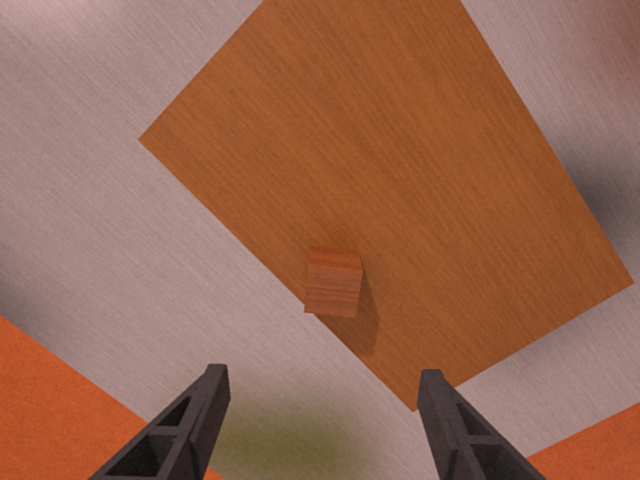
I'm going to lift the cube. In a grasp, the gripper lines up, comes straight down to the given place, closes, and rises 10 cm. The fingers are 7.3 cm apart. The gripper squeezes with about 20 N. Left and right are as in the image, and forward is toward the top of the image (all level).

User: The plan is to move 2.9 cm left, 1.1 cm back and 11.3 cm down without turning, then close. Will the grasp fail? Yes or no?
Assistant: Yes
